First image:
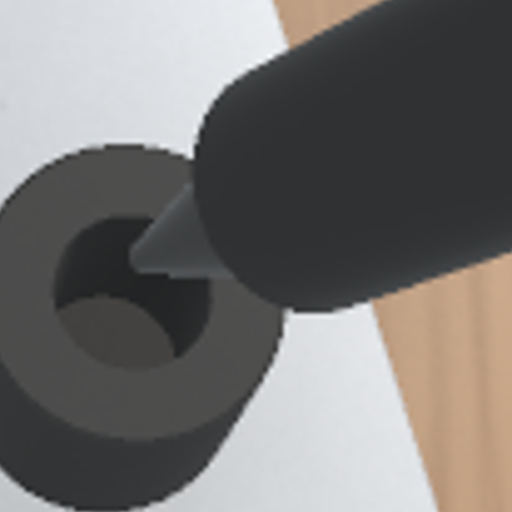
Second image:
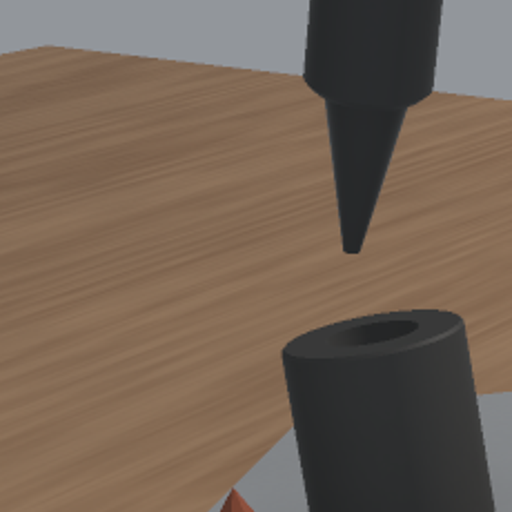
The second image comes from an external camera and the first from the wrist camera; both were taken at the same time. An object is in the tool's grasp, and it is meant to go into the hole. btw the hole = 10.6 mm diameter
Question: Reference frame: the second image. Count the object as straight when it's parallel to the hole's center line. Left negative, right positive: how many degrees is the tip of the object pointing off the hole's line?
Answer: -14°

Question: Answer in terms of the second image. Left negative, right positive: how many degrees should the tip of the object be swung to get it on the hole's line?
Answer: 14°

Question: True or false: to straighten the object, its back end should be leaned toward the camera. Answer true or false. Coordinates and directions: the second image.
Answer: false

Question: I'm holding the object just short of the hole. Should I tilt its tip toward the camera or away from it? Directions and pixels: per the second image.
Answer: Toward the camera.

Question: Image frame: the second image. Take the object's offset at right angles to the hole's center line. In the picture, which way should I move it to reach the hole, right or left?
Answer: right

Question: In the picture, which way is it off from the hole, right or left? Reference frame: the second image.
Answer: left

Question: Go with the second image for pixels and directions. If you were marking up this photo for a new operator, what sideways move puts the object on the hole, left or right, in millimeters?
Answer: Right, 0.7 mm
